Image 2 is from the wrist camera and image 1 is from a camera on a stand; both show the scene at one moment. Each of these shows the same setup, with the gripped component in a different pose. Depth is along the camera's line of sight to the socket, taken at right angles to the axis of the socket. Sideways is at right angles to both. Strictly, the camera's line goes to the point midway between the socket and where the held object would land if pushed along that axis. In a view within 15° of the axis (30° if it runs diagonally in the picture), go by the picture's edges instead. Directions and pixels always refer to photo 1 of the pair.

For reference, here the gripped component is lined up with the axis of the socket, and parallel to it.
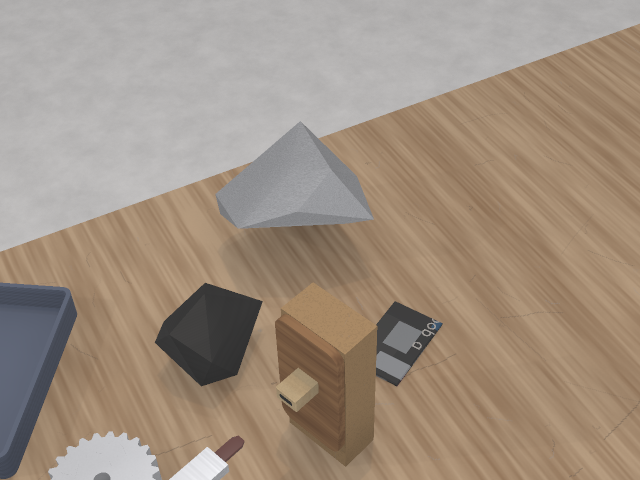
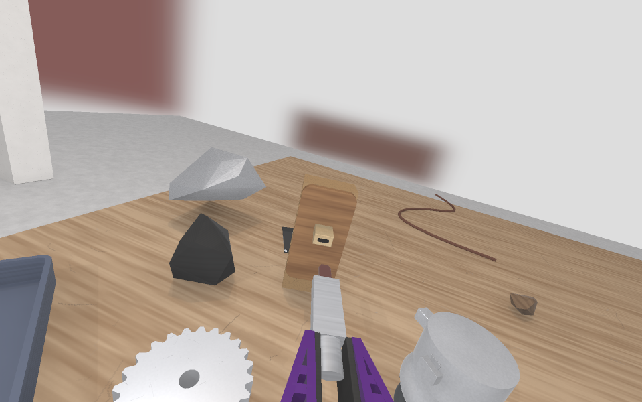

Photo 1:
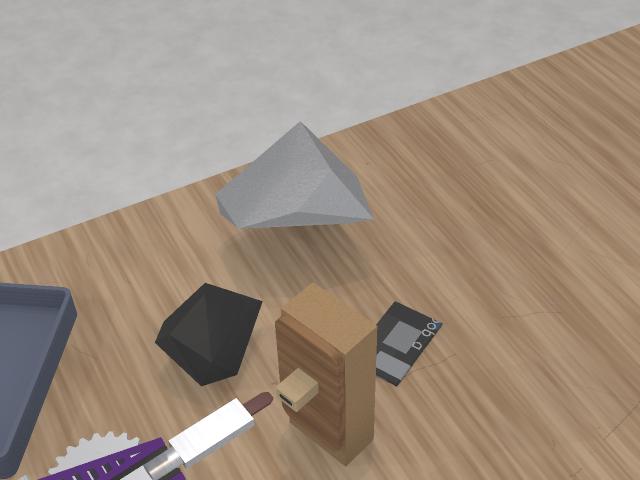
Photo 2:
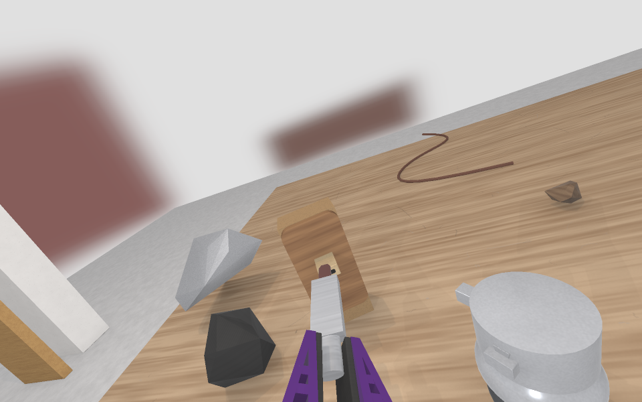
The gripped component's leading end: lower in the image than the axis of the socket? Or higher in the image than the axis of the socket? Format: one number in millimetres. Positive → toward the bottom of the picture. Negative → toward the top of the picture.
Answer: -5.6

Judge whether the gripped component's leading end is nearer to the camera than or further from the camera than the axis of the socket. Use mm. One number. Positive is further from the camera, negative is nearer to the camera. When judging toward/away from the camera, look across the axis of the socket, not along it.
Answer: -9.4
